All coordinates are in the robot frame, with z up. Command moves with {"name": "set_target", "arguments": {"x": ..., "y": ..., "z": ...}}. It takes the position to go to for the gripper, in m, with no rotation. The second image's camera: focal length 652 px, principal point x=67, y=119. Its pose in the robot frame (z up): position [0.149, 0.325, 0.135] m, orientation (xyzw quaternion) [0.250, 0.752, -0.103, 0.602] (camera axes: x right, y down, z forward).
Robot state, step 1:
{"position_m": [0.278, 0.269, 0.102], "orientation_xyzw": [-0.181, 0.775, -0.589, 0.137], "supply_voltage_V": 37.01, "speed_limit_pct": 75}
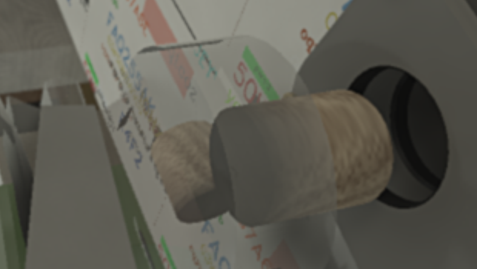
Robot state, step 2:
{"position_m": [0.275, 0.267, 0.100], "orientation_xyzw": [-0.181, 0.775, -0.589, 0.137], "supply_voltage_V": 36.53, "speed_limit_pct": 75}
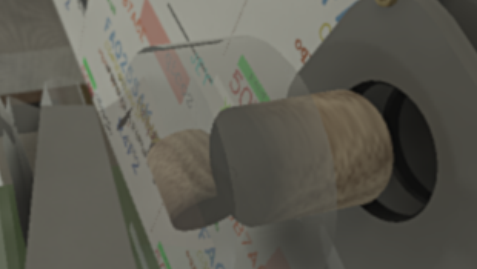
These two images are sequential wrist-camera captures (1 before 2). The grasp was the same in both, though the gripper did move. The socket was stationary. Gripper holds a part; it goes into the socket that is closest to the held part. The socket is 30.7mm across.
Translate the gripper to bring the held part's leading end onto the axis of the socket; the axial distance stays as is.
{"name": "set_target", "arguments": {"x": 0.270, "y": 0.271, "z": 0.100}}
